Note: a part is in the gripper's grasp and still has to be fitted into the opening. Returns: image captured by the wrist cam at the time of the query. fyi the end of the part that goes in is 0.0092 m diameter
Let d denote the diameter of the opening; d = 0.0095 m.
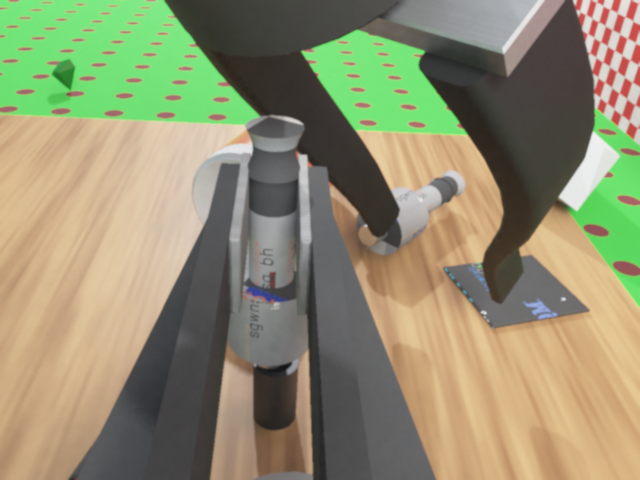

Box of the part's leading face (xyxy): [254, 347, 284, 368]
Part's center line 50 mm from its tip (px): (273, 202)
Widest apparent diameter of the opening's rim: 33 px
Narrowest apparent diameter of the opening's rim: 23 px
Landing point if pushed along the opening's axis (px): (269, 362)
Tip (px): (269, 357)
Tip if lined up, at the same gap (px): (276, 355)
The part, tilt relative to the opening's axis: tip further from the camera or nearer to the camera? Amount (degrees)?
0°
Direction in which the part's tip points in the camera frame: [-0.06, 0.84, 0.53]
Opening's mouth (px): (276, 360)
